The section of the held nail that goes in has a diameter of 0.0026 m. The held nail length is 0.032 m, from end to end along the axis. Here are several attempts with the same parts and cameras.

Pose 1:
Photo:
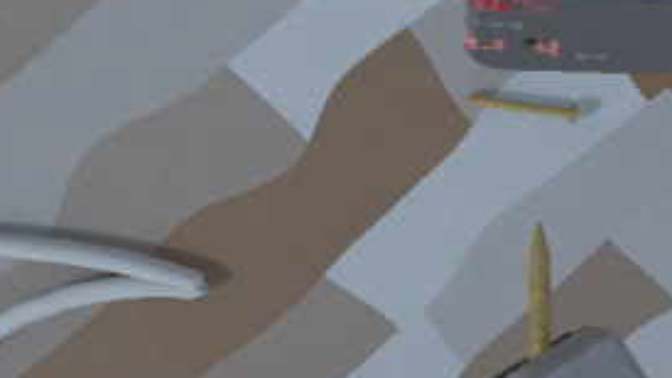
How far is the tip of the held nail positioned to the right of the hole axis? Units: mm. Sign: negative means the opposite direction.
0.0

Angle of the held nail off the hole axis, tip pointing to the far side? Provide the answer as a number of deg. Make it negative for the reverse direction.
0

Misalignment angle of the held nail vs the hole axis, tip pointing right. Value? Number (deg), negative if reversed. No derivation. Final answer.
0

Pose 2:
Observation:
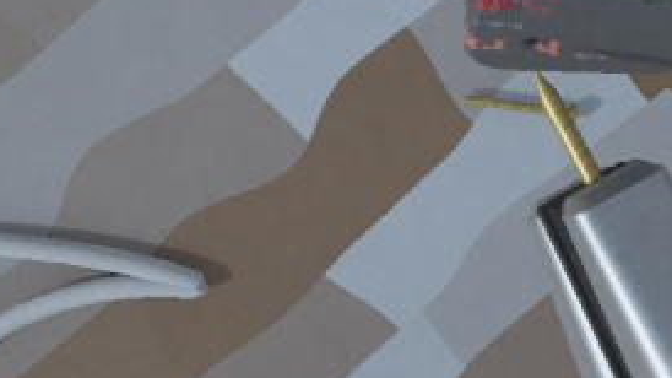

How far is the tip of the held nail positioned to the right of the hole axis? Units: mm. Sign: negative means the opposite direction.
-0.5

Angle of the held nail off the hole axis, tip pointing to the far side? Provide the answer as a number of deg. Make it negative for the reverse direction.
-22

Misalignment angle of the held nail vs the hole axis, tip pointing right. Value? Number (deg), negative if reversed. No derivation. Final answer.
-28

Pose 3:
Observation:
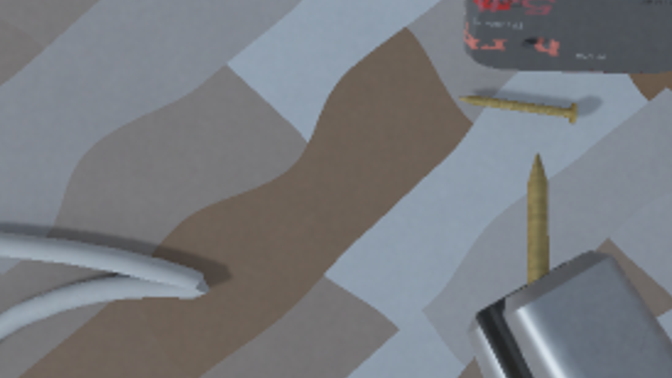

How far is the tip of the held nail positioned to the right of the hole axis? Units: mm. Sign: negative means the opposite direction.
-0.1

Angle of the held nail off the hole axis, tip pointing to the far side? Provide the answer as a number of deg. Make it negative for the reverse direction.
0

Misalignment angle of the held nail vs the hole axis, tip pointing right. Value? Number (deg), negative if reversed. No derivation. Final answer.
0

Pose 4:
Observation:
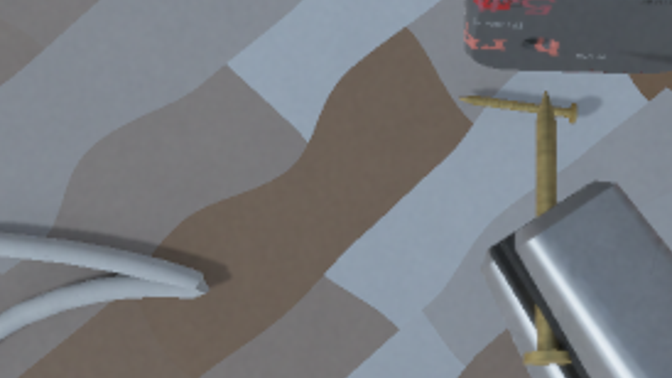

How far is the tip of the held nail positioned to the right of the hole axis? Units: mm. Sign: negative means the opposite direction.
0.9

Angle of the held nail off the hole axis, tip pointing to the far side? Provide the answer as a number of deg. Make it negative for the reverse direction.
0

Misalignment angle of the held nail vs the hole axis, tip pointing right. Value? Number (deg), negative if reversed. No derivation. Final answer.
0

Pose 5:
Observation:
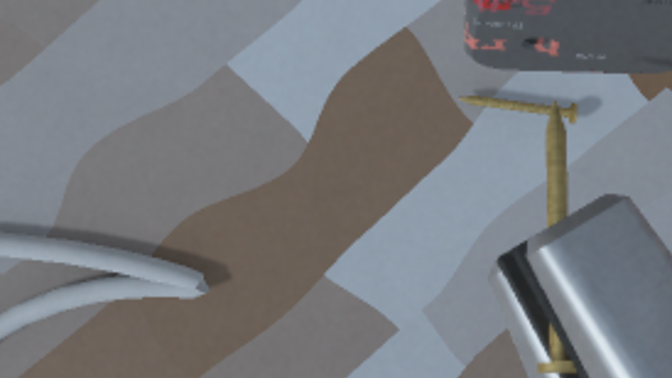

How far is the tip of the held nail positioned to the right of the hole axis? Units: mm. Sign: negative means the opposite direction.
2.1

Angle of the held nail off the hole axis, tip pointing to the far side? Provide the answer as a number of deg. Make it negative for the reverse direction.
-3

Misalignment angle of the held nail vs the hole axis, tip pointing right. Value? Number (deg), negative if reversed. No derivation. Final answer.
-1
